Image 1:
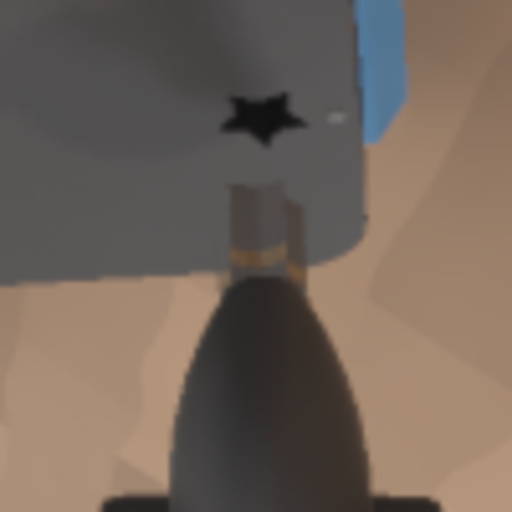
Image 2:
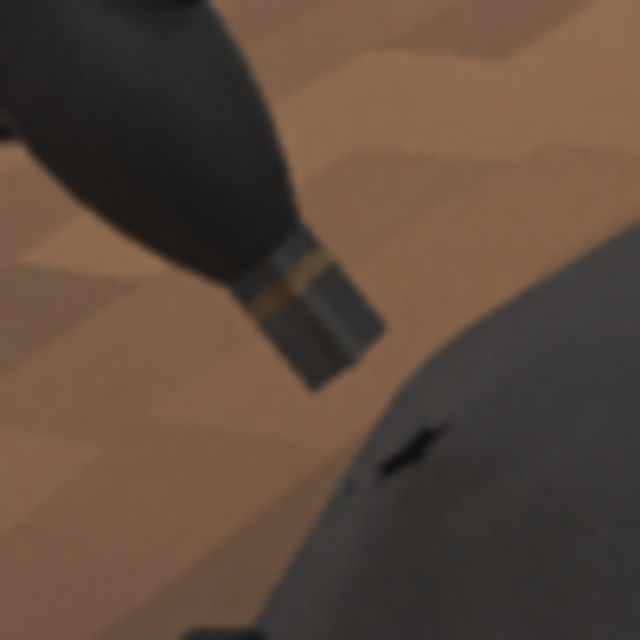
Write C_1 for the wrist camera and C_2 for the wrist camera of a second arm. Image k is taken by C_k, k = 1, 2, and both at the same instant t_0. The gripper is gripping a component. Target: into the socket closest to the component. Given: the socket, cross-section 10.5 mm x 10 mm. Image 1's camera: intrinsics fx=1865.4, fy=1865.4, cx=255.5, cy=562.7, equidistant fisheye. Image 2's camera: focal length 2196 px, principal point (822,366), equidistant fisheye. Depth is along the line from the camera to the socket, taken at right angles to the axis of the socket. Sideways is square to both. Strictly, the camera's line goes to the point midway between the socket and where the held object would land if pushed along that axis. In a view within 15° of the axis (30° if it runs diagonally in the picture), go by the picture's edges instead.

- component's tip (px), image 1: (259,201)
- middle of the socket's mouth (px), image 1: (261,118)
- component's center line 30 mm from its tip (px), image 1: (268,444)
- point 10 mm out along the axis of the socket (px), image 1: (262,191)
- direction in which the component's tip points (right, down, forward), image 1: [-0.03, -0.92, 0.39]
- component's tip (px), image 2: (350,360)
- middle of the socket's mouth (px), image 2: (408,453)
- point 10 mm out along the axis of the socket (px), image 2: (344,372)
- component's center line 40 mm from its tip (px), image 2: (83,29)
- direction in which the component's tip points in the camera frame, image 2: [0.58, 0.76, 0.29]
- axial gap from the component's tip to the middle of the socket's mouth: 10 mm
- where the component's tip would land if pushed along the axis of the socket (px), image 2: (416,443)
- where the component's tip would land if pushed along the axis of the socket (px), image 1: (259,126)
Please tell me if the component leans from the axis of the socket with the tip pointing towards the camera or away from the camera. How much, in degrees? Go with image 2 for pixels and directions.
towards, 1°
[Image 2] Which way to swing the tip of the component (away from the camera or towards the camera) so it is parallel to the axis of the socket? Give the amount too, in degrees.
away, 1°
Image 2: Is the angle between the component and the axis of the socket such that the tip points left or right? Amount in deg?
right, 1°
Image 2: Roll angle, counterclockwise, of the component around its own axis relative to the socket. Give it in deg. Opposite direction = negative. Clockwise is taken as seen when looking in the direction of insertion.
-1
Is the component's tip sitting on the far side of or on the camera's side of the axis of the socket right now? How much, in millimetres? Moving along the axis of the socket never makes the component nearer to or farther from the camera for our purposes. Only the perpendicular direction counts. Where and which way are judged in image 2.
far side, 1 mm
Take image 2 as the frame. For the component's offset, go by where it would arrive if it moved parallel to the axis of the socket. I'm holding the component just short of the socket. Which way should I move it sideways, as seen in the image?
Left.
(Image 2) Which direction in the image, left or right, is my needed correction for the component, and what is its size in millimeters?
Left, 1 mm
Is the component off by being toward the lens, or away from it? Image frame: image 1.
Away from the lens, 1 mm.
